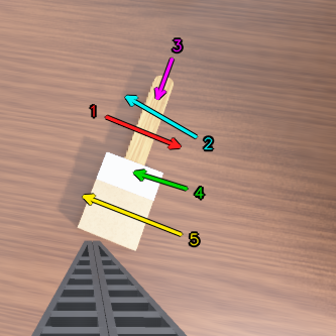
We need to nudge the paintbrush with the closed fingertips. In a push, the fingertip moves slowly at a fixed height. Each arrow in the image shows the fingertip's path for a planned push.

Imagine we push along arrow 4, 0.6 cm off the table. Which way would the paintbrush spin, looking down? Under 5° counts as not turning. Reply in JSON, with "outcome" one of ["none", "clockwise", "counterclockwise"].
{"outcome": "none"}
